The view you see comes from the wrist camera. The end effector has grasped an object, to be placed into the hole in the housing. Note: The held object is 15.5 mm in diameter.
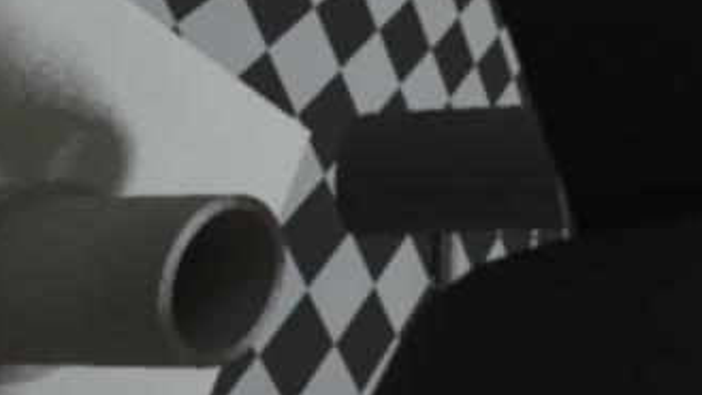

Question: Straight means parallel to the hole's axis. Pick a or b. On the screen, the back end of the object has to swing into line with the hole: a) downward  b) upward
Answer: a
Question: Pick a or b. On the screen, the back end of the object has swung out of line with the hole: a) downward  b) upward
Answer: b
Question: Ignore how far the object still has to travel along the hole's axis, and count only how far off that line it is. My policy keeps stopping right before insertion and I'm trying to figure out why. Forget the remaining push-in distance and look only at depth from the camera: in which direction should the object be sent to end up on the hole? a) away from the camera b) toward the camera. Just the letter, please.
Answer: b
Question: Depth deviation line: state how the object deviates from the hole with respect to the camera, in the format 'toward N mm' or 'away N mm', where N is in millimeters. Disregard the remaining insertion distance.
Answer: away 10.9 mm
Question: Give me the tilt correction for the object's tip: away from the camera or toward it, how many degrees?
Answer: Away from the camera, 7°
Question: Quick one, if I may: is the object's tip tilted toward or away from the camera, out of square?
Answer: Toward
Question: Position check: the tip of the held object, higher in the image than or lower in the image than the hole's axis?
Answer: Higher
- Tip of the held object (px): [367, 173]
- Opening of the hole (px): [227, 278]
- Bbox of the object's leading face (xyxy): [334, 112, 396, 237]
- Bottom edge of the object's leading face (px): [361, 237]
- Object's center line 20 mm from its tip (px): [519, 166]
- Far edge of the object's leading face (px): [396, 176]
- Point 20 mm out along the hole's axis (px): [383, 278]
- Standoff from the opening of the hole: 8.9 mm
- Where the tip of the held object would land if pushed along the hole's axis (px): [306, 175]
